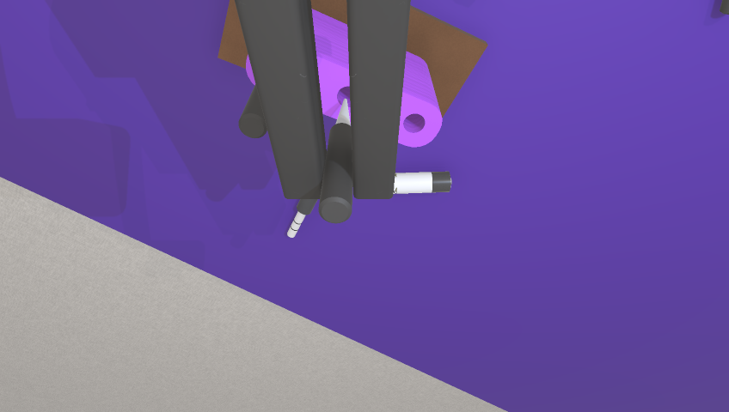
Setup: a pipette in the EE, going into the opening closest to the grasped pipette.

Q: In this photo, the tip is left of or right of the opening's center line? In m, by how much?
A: Left, 0.0012 m

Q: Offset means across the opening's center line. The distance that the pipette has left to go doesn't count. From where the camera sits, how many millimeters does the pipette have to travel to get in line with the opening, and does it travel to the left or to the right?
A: 1.2 mm, to the right

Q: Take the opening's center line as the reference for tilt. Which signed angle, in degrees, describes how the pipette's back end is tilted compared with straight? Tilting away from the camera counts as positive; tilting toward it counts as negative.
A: -4°

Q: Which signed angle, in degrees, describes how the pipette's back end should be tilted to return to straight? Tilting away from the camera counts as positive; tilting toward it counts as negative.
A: +4°

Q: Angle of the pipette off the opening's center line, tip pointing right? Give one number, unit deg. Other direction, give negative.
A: 0

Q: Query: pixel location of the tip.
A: (345, 99)

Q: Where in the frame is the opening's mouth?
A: (348, 97)

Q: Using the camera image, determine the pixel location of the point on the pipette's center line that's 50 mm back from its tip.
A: (340, 156)

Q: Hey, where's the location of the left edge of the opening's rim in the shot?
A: (336, 96)

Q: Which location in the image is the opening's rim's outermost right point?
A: (359, 98)

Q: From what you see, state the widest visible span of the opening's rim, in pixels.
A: 23 px

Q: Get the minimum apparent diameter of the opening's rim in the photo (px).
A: 21 px

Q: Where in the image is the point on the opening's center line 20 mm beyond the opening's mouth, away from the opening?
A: (346, 119)

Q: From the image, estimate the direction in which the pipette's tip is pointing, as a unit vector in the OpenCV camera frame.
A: [0.00, -0.60, 0.80]

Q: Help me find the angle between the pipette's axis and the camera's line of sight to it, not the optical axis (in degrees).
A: 23°

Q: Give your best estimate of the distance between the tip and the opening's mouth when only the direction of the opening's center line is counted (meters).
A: 0.0029 m

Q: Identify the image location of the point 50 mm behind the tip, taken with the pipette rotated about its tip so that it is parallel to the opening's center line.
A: (340, 165)

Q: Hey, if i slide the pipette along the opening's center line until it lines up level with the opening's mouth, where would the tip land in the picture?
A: (345, 97)
